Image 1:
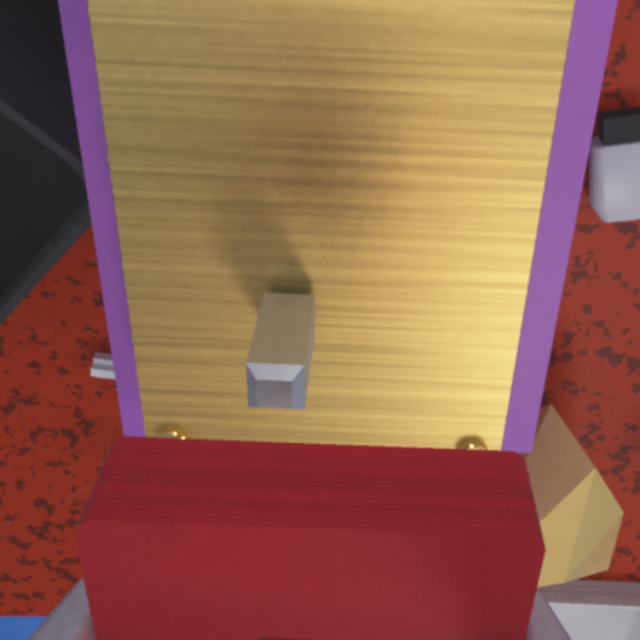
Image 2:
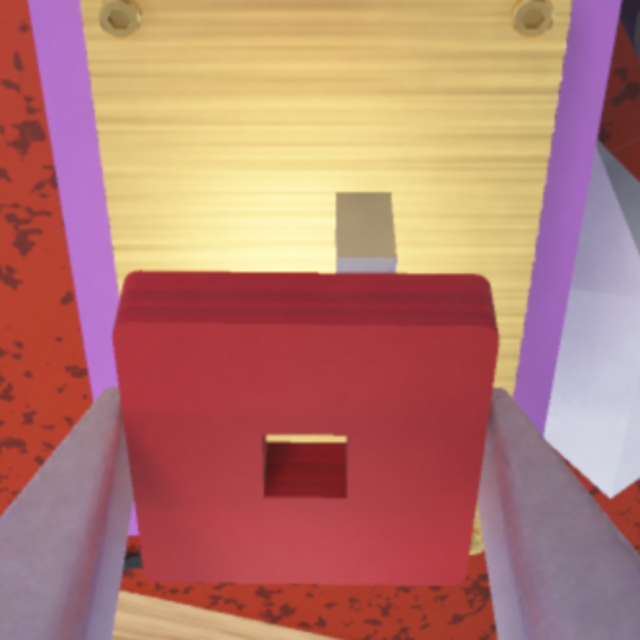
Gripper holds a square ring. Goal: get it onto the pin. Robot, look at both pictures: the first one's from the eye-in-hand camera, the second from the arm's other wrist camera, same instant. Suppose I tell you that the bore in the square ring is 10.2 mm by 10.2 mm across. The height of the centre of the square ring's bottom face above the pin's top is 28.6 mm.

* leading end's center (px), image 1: (316, 578)
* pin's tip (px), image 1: (274, 394)
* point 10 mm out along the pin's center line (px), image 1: (264, 445)
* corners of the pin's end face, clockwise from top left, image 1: (255, 379), (291, 381), (292, 408), (257, 406)
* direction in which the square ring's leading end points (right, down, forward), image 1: [0.00, -0.46, 0.89]
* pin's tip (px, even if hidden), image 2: (366, 289)
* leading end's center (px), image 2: (306, 411)
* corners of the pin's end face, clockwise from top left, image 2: (349, 273), (385, 273), (384, 304), (348, 304)
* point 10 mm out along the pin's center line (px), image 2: (369, 331)
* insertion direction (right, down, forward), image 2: [0.00, -0.69, 0.72]
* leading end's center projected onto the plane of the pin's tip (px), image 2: (306, 282)
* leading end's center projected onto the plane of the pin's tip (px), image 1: (333, 403)
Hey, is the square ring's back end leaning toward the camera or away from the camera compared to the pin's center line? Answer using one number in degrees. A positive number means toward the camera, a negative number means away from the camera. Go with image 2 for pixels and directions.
0
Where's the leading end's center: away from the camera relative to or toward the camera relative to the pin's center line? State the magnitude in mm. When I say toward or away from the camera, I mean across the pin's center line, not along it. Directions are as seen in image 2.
toward, 2 mm
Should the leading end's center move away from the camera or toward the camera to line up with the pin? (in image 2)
away
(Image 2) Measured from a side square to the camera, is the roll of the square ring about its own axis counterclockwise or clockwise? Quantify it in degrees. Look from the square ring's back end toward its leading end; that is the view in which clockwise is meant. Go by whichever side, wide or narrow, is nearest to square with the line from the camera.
counterclockwise, 1°
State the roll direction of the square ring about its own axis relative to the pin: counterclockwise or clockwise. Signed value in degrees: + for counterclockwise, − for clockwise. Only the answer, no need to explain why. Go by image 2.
0
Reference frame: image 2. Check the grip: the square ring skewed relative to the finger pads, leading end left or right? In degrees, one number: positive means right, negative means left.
1
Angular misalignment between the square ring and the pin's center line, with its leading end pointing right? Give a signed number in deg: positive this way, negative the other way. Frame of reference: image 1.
-1
